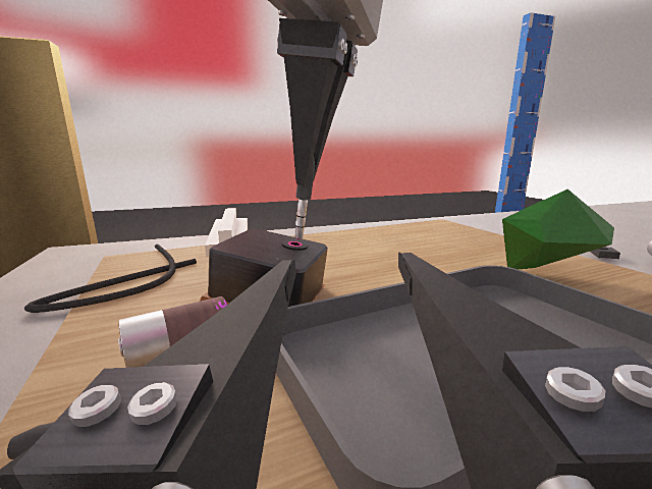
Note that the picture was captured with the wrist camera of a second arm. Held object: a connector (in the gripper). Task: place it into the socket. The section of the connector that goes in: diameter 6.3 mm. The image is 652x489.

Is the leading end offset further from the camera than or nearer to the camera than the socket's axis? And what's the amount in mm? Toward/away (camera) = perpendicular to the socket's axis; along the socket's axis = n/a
Can't tell exactly from this view: probably between 1.0 mm further and 11.0 mm further. A closer look or another angle would help.
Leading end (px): (298, 238)
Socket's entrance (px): (295, 243)
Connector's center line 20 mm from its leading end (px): (301, 211)
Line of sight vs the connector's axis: 72 degrees
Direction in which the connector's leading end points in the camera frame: [-0.13, 0.94, 0.32]
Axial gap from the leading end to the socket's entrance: 2.9 mm
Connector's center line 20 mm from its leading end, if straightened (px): (301, 211)
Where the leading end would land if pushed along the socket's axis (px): (298, 242)
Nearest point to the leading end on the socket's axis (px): (295, 240)
